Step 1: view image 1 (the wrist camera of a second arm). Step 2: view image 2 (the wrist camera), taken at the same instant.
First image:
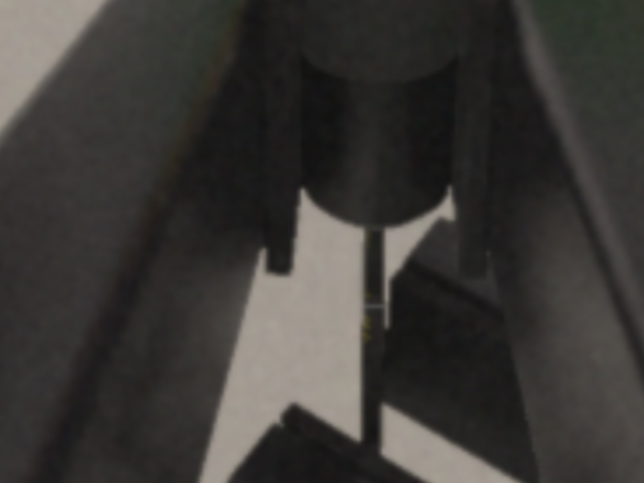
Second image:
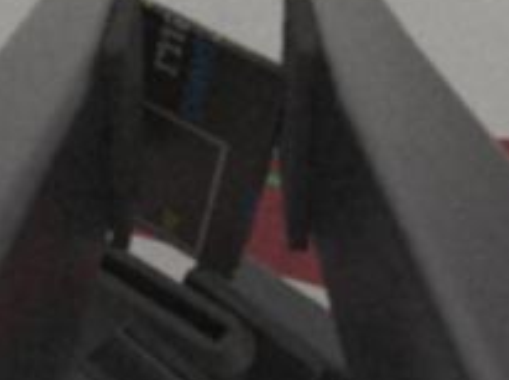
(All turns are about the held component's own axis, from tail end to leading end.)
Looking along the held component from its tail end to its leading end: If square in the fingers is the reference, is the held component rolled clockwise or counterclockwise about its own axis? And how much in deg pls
33° clockwise
